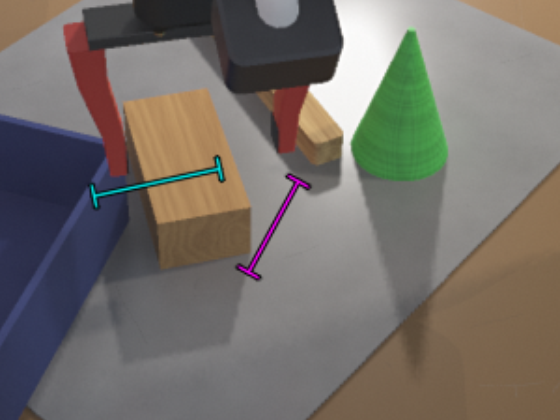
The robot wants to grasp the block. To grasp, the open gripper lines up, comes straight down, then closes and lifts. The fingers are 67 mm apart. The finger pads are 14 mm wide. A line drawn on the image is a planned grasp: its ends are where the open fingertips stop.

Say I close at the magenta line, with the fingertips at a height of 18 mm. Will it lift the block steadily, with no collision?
No
